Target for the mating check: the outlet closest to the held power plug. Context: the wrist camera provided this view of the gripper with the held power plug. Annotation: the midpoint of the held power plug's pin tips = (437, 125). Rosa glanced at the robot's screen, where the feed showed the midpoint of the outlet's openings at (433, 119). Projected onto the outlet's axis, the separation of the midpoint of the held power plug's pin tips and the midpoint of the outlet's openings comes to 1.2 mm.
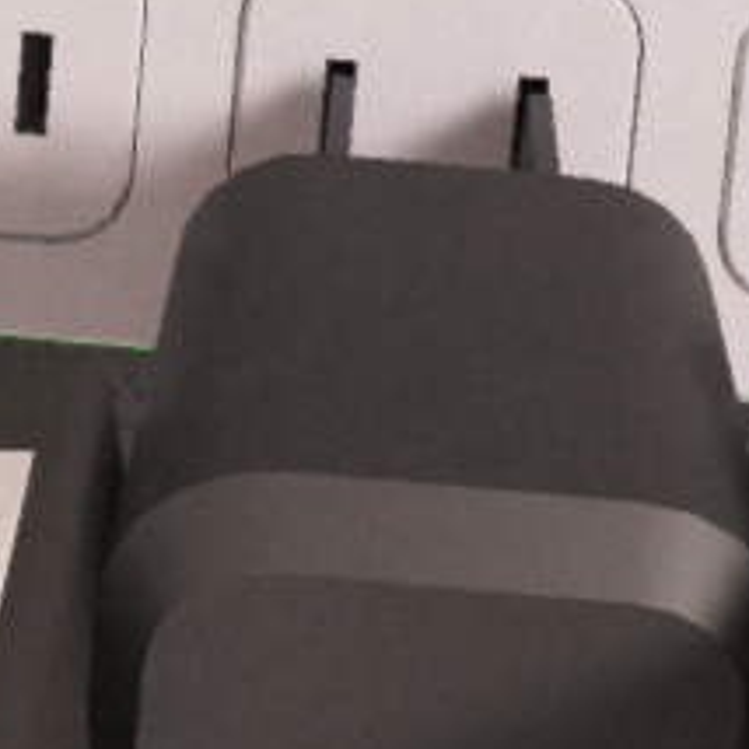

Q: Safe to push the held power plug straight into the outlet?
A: No. Tilt the held power plug's tail end 10° toward the viewer, pivoting on its tip. Then guide it straight in.

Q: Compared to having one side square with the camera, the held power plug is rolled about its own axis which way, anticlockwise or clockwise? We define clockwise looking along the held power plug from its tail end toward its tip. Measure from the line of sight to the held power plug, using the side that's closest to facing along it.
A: Clockwise

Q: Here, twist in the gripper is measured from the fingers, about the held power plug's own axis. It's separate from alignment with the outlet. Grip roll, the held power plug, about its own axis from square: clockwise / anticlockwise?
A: Clockwise
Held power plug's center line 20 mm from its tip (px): (437, 341)
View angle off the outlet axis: 23°
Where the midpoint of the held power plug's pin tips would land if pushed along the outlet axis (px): (437, 117)
